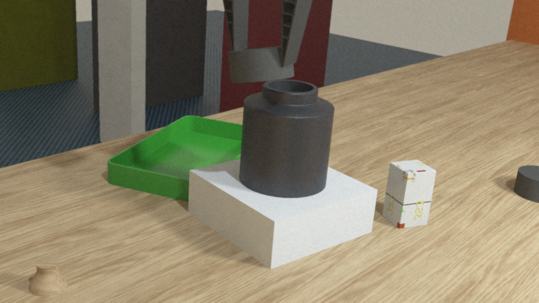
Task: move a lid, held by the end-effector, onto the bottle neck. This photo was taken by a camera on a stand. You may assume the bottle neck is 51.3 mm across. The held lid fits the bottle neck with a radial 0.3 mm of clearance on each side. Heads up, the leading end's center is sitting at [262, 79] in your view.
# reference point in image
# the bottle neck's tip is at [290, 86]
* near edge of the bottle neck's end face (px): [290, 93]
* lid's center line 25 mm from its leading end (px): [259, 49]
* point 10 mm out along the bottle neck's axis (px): [291, 75]
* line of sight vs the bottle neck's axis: 76°
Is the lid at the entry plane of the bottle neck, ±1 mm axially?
no
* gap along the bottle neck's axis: 13.4 mm
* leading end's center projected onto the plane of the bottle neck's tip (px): [261, 94]
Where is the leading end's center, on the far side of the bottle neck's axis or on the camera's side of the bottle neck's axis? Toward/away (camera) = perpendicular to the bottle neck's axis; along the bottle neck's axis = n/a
camera's side
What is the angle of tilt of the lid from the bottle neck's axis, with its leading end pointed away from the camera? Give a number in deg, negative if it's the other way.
-10
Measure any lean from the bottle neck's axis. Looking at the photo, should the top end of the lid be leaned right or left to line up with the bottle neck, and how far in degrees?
Right, 10°
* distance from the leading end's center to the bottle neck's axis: 43.8 mm
